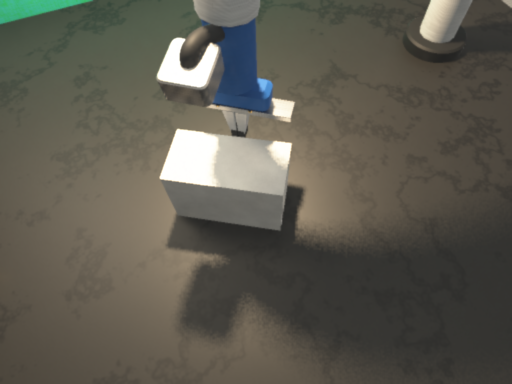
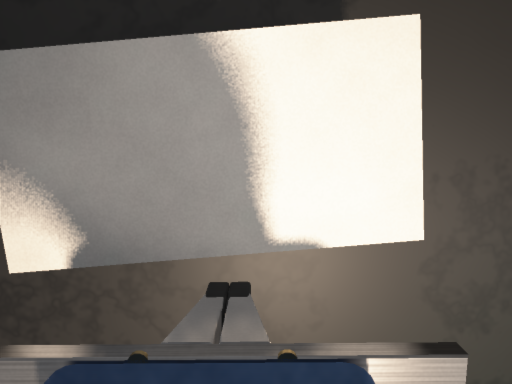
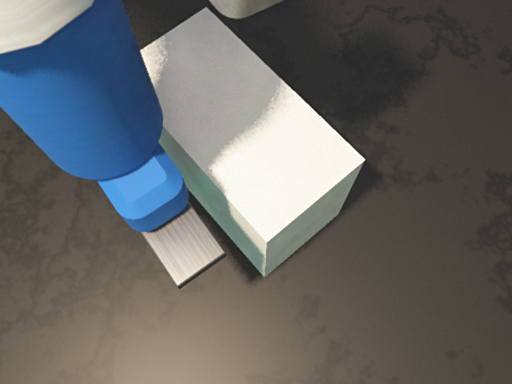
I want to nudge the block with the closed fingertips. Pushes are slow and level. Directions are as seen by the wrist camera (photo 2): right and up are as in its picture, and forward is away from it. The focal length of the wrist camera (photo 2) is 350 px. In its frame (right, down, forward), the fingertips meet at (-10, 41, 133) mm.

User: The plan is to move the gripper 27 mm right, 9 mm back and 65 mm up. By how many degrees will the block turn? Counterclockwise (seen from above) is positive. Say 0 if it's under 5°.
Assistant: 34

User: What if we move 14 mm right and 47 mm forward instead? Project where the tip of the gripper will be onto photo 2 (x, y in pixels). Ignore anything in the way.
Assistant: (263, 272)

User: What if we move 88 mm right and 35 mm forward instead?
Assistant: (419, 277)

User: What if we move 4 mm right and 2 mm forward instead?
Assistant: (241, 298)

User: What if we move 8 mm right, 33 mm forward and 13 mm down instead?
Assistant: (252, 305)

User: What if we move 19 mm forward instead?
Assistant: (233, 287)

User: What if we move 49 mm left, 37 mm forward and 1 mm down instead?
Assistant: (135, 279)
